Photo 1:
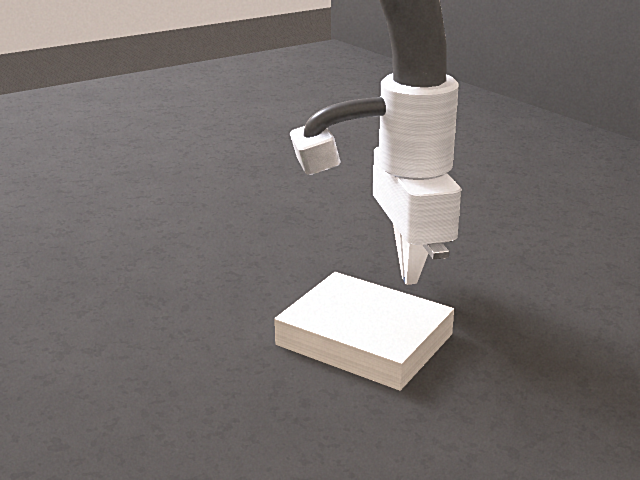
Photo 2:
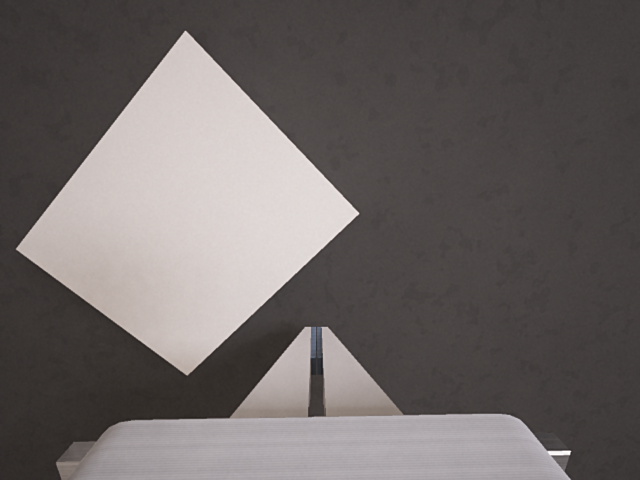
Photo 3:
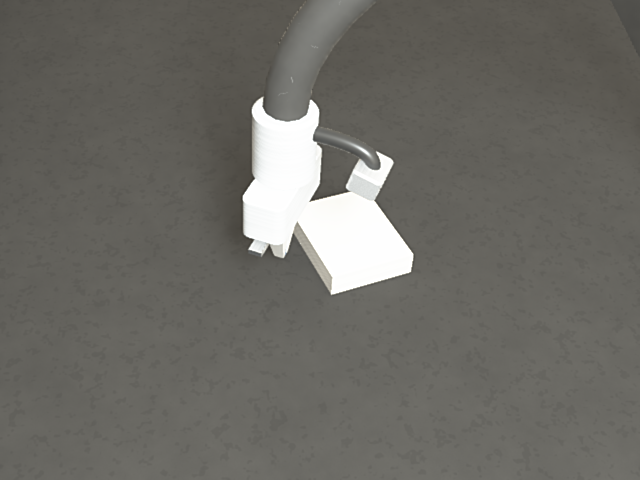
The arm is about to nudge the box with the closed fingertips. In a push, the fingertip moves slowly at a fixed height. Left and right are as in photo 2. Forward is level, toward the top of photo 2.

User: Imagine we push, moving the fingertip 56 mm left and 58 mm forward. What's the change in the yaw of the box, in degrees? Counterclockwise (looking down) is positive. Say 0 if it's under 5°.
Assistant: 0
